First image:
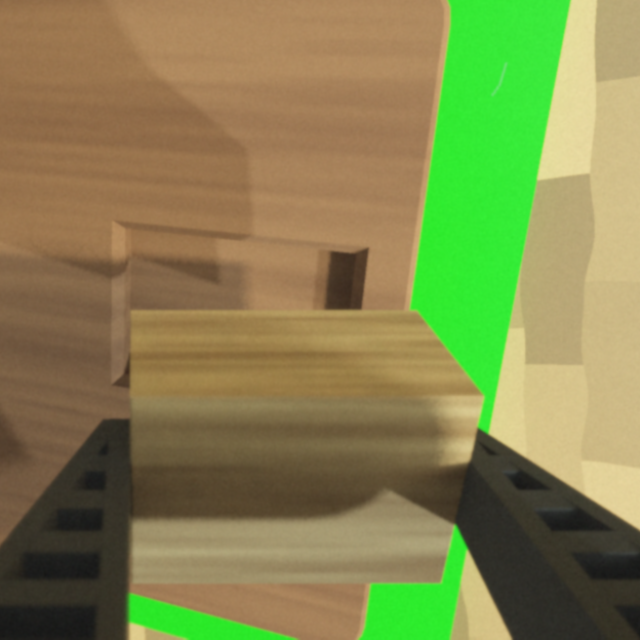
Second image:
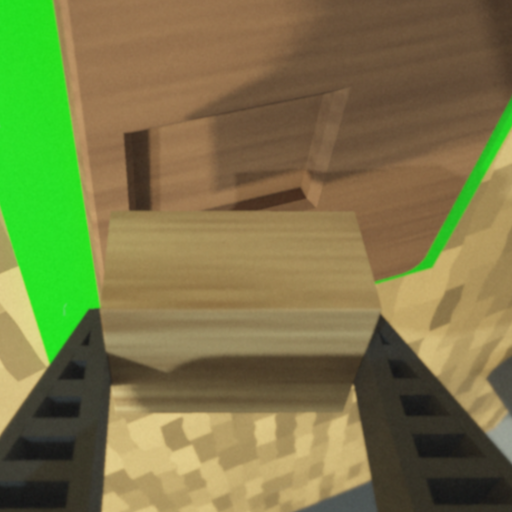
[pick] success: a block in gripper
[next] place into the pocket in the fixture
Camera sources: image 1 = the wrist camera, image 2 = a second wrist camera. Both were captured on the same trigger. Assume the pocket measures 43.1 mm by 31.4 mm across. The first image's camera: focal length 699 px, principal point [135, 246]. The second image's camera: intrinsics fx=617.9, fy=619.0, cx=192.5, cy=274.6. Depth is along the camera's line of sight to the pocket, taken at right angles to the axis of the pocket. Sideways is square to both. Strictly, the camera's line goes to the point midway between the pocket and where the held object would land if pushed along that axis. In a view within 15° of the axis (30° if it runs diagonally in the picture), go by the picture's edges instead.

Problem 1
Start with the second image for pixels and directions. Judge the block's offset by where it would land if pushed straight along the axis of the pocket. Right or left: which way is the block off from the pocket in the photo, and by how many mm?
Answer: Left, 9.6 mm
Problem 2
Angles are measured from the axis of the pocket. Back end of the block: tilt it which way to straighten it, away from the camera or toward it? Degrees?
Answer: Away from the camera, 13°
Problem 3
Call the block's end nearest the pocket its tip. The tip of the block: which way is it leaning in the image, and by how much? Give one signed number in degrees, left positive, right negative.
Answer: -15°
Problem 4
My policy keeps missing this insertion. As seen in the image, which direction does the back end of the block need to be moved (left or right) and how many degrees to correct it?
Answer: Right, 15 degrees
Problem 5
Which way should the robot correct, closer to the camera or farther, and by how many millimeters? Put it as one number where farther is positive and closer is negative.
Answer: +4.8 mm
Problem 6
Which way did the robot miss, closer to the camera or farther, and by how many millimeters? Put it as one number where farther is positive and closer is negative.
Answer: -4.8 mm
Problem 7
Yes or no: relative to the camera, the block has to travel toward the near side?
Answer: No
